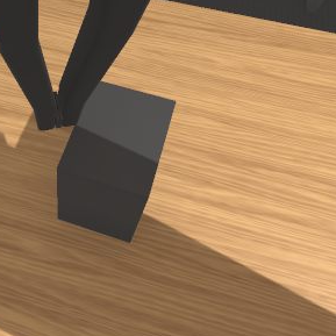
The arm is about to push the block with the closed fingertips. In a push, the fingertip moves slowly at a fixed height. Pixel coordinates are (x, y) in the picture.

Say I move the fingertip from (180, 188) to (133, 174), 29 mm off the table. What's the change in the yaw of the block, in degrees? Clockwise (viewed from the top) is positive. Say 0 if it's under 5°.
0
